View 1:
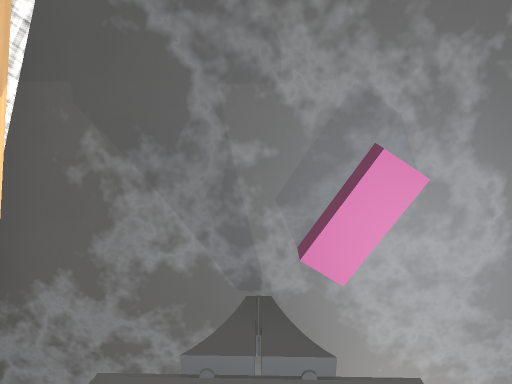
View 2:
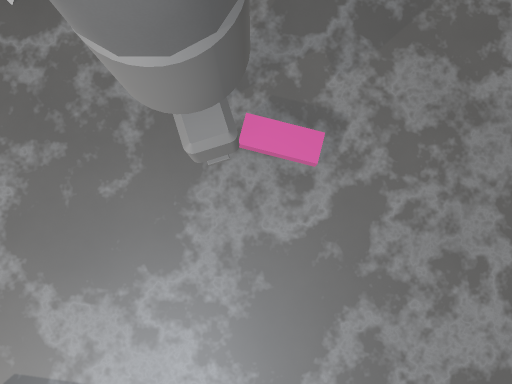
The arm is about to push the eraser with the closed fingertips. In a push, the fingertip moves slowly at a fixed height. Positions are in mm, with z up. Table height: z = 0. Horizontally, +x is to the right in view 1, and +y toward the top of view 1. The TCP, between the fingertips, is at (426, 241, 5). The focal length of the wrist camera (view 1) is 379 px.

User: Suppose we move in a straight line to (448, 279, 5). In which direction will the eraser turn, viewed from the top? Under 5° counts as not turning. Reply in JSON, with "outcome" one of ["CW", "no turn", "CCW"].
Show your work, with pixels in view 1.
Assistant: The push goes from (258, 304) to (307, 232).
In view 1, it goes mostly up.
The center of mass is at (358, 216).
The push's line passes left of the center of mass.
Pushing up, left of the center of mass, turns it clockwise.
Answer: {"outcome": "CW"}
